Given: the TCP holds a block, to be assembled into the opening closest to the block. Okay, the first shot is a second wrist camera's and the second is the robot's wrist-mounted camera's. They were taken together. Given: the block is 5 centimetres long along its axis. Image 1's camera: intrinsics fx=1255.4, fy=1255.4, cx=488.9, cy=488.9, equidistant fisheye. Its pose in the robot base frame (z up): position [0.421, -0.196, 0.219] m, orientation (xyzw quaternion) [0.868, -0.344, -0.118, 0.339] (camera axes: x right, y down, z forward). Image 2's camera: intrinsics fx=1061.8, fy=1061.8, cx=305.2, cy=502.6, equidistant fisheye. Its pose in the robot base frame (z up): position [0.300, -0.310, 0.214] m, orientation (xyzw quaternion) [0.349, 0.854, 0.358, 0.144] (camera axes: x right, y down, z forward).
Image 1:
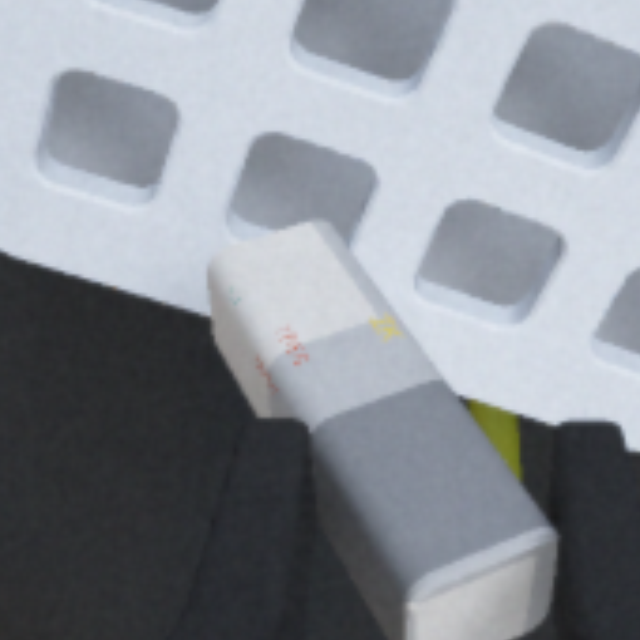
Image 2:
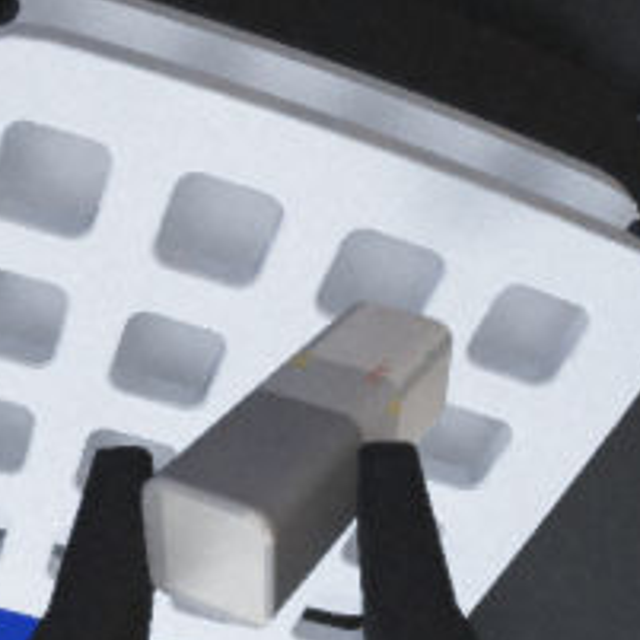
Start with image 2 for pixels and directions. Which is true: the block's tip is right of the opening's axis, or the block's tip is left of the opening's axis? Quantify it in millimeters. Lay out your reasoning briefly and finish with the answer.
Tip at (398, 358), opening at (381, 284)
Gap along the axis ≈ 18.5 mm
Pushed straight in, it lands at (389, 284)
Its miss has a component of 8.2 px right
Scale that way ≈ 6.61 px/mm
Offset = 8.2 / 6.61 = 1.2 mm
Final answer: right, 1.2 mm
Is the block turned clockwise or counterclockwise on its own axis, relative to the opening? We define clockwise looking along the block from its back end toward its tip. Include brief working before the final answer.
Across its tip, its midline runs from (350, 345) to (447, 372)
Matched to the opening, that would run from (355, 329) to (441, 388)
So it's rolled about 22° counterclockwise
Final answer: counterclockwise
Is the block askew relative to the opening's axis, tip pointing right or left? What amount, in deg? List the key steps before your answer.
Tip at (398, 358)
30 mm back along its center line: (294, 465)
If it were straight, that would be at (415, 515)
The difference has a component of 114.9 px left
At about 8.59 px/mm, that's 114.9 / 8.59 = 13.4 mm
Its back end leans asin(13.4 / 30) = 27° that way, so its tip points right
Final answer: right, 27°
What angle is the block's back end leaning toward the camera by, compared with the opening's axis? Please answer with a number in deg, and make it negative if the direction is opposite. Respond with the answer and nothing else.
14
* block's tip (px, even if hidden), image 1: (272, 283)
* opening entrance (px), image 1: (298, 204)
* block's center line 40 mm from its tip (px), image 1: (435, 534)
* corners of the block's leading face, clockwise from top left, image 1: (207, 253), (328, 216), (331, 310), (218, 348)
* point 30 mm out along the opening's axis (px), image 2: (394, 413)
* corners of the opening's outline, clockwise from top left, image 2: (352, 223), (453, 259), (407, 341), (310, 309)
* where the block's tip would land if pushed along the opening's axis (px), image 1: (288, 204)
